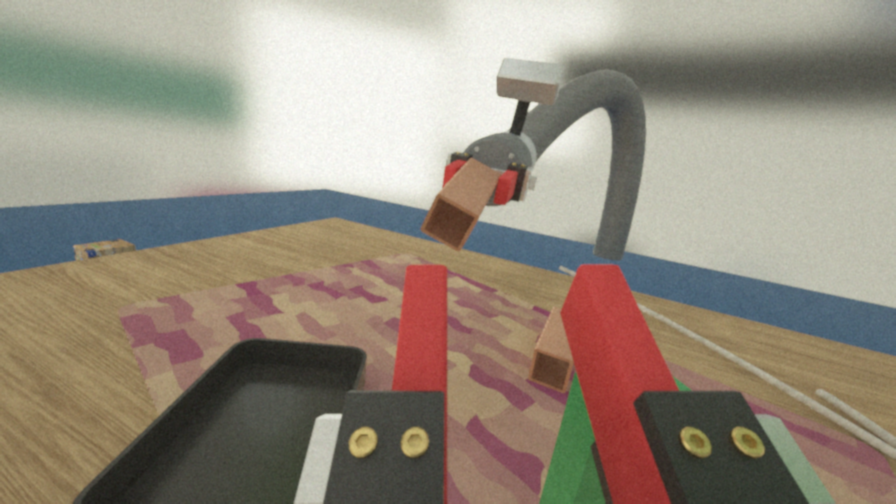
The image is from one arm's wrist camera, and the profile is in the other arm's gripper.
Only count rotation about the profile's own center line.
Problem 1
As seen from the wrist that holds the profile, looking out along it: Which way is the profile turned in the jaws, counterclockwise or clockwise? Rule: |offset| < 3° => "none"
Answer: counterclockwise

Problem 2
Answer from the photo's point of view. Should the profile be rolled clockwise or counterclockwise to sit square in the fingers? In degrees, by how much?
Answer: counterclockwise, 18°
